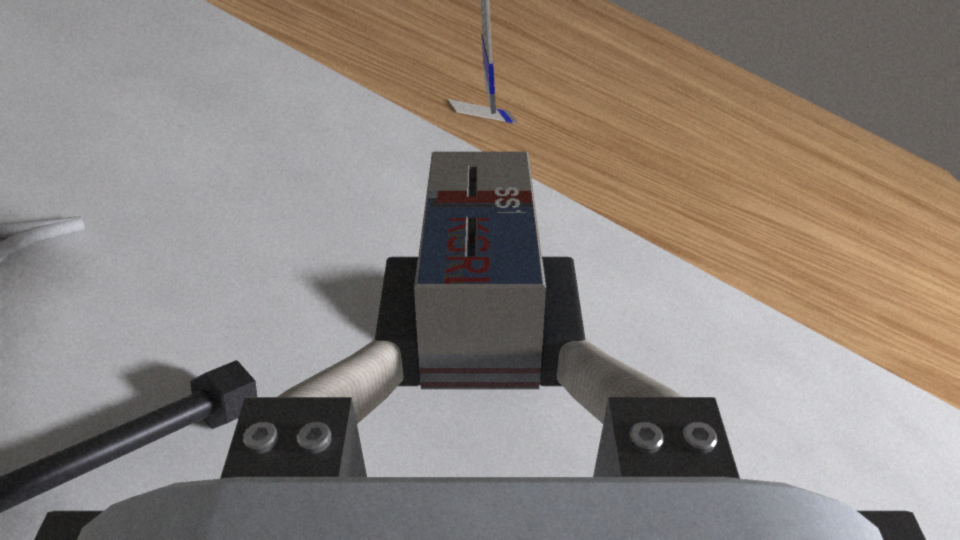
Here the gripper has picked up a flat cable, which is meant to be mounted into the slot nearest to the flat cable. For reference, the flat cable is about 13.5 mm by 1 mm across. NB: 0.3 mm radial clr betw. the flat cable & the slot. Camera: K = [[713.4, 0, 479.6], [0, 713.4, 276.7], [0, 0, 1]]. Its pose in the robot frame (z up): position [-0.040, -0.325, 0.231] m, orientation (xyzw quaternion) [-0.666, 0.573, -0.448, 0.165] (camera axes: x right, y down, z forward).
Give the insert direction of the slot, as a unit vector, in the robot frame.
[-0.06, -0.41, -0.91]

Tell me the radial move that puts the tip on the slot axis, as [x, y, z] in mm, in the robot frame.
[3.8, 3.0, -1.6]

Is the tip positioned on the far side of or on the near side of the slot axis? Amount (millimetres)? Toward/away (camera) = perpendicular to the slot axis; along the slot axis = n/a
Near side, 3.6 mm

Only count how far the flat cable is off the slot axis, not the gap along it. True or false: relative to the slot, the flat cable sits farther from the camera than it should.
False

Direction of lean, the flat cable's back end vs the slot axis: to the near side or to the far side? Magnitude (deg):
Near side, 7°

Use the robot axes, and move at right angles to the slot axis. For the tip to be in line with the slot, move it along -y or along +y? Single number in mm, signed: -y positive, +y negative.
-3.0

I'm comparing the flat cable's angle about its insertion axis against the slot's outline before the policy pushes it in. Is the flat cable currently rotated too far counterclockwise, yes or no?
Yes.

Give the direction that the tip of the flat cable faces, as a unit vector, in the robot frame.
[0.05, -0.47, -0.88]

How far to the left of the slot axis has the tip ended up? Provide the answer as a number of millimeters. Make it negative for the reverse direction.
-3.6

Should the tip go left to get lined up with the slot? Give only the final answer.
Yes

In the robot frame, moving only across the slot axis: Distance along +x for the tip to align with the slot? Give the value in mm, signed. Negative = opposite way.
3.8

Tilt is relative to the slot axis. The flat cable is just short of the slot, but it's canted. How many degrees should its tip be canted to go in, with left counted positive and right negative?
+3°

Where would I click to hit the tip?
(490, 97)

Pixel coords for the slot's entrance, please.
(472, 180)

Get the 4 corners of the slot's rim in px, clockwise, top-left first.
(469, 165), (476, 165), (476, 195), (468, 195)

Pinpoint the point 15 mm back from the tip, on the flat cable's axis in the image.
(485, 21)

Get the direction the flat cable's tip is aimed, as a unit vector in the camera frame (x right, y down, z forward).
[0.06, 0.75, 0.66]

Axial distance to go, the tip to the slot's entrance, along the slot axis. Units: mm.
20.0 mm

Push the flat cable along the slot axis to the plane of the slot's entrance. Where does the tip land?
(489, 188)

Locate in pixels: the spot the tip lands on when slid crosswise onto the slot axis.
(471, 90)

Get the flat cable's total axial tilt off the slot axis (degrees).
7°
